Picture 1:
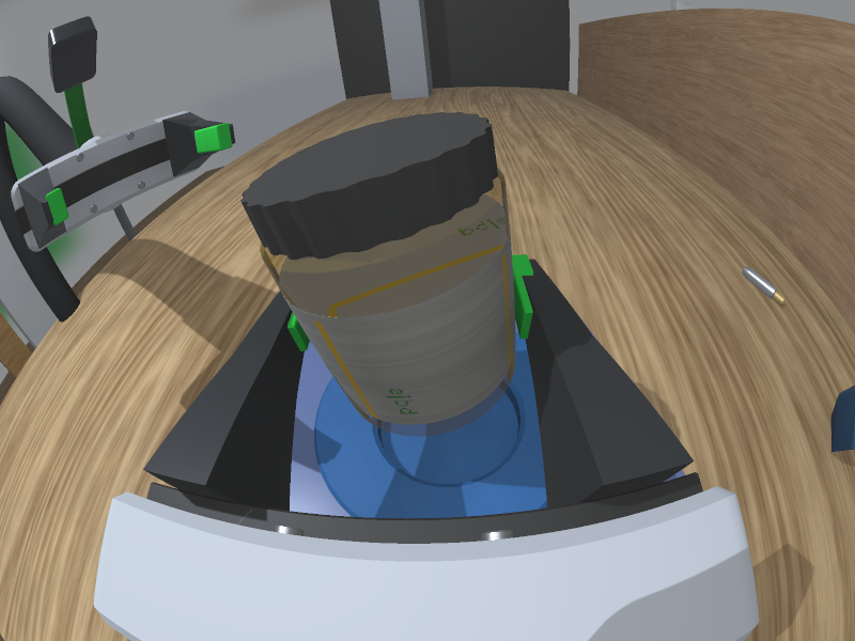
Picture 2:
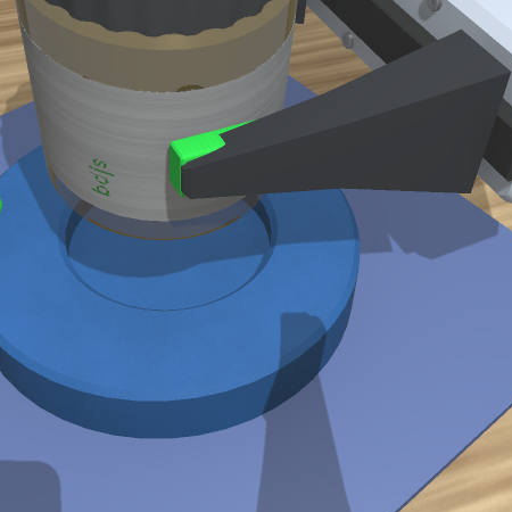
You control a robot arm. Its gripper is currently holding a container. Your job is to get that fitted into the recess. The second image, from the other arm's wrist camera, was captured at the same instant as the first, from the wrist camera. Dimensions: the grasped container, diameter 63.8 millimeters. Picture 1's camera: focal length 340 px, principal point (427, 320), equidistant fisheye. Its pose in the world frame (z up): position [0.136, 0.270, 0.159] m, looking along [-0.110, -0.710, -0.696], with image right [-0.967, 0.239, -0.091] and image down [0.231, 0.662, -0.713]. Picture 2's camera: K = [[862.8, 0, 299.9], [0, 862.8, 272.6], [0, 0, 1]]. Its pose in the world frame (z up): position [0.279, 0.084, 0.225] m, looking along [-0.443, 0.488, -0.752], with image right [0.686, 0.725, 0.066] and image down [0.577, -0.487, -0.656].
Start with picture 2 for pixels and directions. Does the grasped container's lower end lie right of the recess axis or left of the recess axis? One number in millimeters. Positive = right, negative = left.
-0.3
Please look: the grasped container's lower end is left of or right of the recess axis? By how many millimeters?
Left, 0.3 mm
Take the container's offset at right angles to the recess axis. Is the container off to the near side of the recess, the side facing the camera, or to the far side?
near
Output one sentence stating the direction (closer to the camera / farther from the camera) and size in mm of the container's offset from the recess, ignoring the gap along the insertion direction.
The container is 6.1 mm closer to the camera.
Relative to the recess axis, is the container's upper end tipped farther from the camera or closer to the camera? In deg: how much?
Closer, 6°
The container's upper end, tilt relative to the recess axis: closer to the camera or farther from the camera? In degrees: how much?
Closer, 6°
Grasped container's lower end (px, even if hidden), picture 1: (428, 361)
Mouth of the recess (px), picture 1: (448, 413)
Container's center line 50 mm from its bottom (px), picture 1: (392, 245)
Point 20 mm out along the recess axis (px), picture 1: (446, 388)
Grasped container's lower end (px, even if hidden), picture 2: (163, 154)
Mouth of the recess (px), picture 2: (169, 225)
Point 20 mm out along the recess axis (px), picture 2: (166, 179)
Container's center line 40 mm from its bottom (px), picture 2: (160, 42)
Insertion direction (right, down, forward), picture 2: [-0.07, 0.66, 0.75]
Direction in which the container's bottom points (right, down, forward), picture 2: [-0.11, 0.57, 0.81]
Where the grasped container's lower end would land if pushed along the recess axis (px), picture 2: (169, 239)
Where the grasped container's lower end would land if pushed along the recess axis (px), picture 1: (435, 409)
